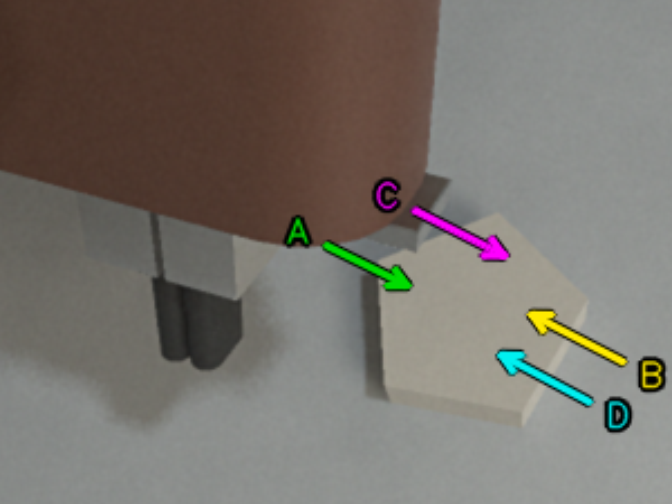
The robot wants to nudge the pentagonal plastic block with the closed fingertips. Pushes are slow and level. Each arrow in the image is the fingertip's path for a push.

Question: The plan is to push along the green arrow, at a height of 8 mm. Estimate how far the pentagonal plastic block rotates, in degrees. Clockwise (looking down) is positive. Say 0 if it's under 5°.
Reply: 0
